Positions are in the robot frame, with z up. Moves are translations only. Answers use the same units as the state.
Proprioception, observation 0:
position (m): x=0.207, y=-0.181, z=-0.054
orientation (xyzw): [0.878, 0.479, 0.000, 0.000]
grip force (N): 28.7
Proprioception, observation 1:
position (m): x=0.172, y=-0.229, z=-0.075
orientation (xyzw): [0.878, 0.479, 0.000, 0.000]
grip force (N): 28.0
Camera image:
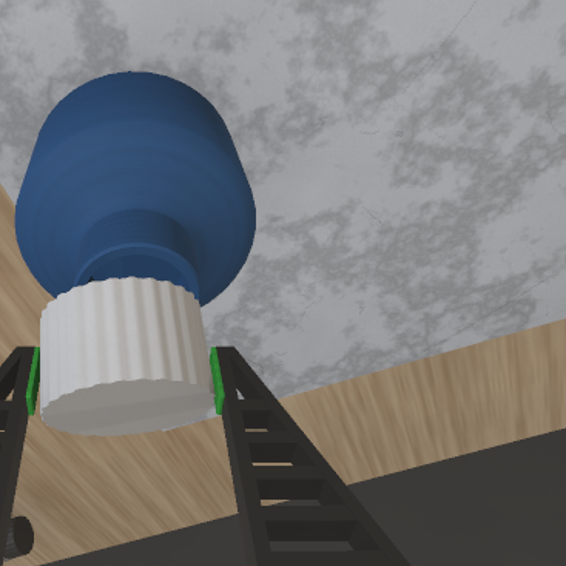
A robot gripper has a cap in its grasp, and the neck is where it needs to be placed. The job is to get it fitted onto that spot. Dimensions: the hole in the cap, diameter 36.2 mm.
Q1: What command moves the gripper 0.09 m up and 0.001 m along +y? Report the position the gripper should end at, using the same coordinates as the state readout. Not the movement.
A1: x=0.172, y=-0.228, z=0.015
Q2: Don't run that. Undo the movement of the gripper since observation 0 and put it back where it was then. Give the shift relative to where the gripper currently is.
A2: x=0.035, y=0.048, z=0.021
